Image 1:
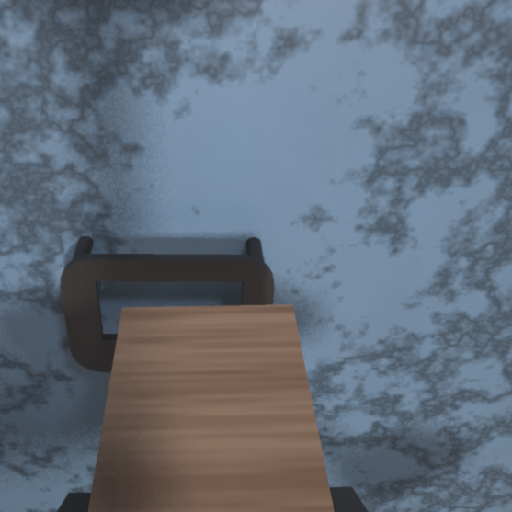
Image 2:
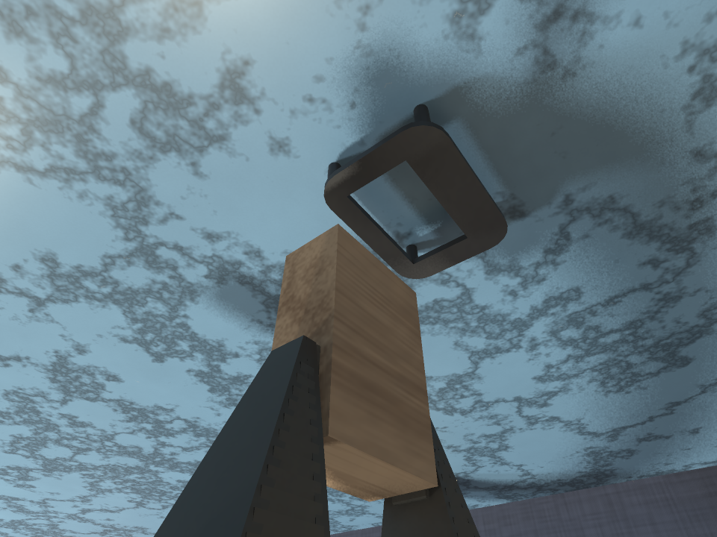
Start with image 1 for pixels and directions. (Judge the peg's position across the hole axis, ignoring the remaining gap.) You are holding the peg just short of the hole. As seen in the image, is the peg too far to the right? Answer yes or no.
Yes
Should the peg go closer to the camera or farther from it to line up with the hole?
Farther
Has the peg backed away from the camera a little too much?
No
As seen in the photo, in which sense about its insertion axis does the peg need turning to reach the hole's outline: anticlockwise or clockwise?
clockwise
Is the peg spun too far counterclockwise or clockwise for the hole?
Counterclockwise
